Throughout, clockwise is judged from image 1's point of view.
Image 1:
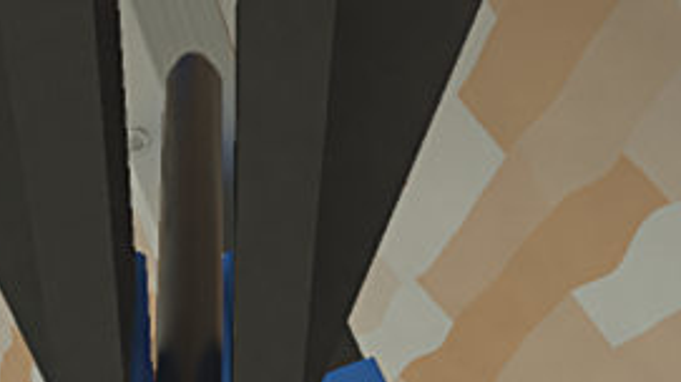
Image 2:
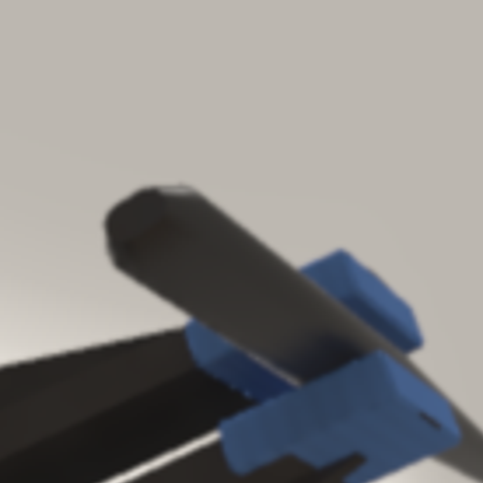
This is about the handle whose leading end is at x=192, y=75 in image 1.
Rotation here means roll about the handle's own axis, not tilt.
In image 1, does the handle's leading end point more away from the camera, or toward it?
away
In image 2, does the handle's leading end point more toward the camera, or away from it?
toward
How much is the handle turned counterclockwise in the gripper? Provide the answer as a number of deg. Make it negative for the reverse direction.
-7
